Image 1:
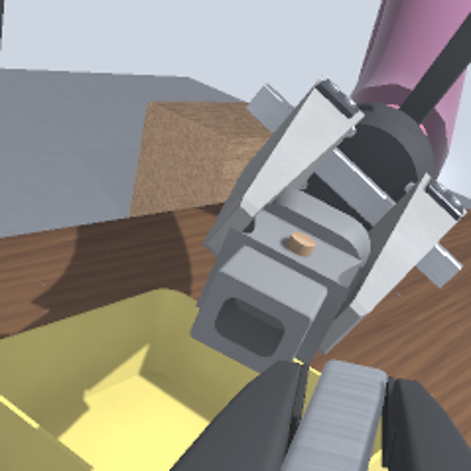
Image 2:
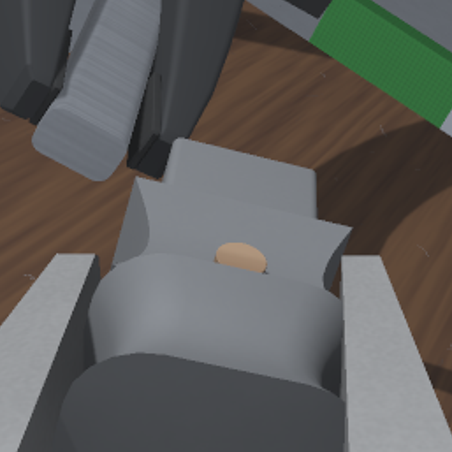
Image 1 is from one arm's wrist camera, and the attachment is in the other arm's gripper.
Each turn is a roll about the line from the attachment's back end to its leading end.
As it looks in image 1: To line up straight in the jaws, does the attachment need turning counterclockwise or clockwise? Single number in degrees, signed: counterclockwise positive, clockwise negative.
-16
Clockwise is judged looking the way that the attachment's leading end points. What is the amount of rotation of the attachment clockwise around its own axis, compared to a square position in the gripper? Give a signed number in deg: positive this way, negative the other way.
16
